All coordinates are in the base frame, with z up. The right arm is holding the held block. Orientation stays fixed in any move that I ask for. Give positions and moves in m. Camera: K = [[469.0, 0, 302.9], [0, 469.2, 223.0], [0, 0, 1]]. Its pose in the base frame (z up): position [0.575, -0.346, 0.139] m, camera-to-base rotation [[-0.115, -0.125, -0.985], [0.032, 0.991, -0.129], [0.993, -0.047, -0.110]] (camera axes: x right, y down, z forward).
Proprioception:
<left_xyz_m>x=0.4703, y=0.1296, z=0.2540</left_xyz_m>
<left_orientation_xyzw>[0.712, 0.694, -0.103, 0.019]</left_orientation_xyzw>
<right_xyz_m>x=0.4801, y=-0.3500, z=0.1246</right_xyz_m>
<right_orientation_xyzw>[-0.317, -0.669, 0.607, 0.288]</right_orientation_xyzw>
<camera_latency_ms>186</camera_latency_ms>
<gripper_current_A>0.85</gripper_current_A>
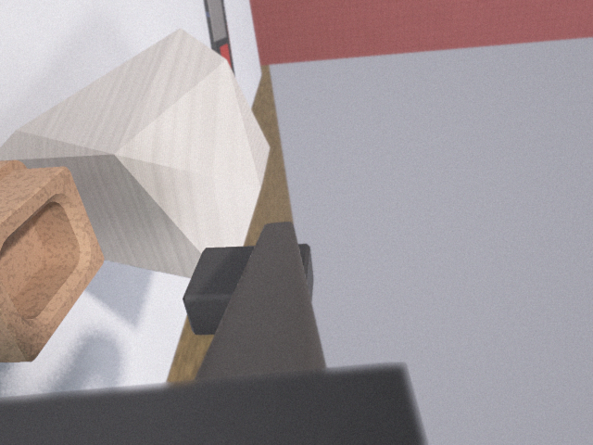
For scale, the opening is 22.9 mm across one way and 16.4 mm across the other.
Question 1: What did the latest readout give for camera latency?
186 ms
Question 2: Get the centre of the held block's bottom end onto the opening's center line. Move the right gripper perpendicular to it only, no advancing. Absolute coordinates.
x=0.4832, y=-0.3573, z=0.1246
